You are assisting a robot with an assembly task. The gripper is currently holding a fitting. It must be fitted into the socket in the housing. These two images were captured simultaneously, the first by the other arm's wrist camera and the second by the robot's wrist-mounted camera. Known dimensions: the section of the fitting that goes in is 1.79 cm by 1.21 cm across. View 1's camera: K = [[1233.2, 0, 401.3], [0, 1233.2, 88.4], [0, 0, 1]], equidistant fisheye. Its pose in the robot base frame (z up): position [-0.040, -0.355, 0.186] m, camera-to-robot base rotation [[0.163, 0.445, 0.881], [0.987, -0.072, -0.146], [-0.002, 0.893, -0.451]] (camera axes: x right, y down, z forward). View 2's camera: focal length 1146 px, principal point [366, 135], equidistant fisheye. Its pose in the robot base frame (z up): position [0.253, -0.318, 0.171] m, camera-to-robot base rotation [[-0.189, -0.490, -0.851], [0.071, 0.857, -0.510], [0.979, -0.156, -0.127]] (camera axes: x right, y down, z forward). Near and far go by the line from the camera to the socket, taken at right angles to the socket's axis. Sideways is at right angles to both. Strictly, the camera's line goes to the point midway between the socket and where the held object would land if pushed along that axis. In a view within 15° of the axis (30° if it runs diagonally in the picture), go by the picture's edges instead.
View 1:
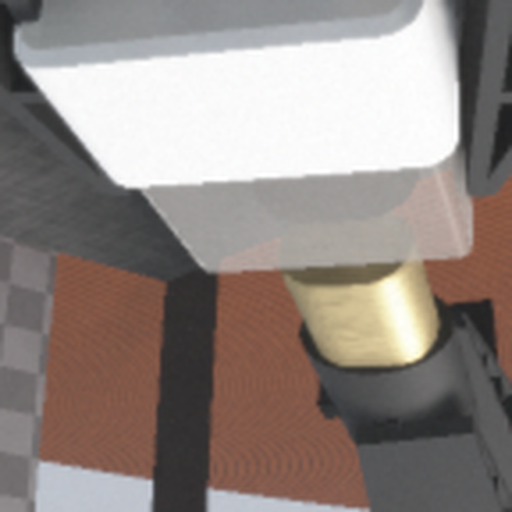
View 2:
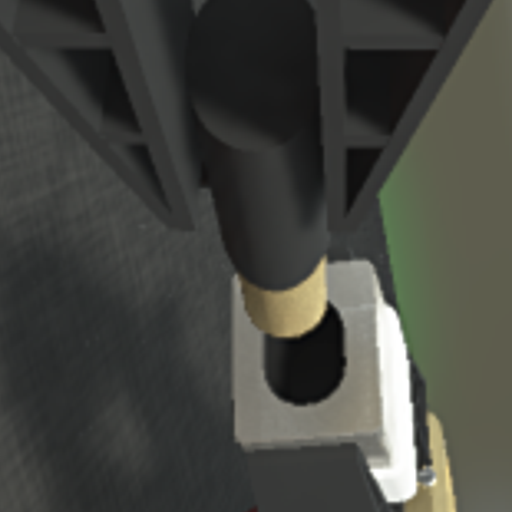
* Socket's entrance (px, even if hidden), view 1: [335, 166]
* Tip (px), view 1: [344, 245]
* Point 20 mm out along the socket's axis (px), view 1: [369, 238]
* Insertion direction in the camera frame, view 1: [-0.16, -0.51, -0.85]
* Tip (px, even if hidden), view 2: [284, 282]
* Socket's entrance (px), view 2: [303, 349]
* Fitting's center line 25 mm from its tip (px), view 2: [274, 204]
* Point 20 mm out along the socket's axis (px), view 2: [280, 303]
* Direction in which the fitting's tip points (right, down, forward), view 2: [-0.01, 0.51, 0.86]
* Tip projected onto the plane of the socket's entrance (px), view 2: [307, 330]
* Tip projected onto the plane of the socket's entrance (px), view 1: [307, 174]

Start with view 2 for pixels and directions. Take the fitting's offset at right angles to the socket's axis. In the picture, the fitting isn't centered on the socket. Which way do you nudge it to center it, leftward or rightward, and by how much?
Leftward, 2 mm

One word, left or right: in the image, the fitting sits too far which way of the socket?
right

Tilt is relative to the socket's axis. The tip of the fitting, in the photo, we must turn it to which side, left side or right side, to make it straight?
right

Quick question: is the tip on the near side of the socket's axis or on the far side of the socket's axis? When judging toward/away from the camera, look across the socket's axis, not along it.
Far side

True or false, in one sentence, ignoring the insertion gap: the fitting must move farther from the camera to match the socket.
False, it must not move farther from the camera.

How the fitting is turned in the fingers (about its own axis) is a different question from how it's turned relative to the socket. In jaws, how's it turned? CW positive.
-4°

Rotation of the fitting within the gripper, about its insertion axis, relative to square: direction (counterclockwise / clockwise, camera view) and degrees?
counterclockwise, 4°

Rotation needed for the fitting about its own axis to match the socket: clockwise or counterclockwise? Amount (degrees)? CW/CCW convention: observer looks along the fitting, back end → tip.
Clockwise, 1°

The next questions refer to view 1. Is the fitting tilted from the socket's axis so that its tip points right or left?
Right

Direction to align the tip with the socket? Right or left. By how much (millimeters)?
Right, 3 mm

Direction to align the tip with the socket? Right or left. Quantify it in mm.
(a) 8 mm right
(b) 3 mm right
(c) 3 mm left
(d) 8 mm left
b
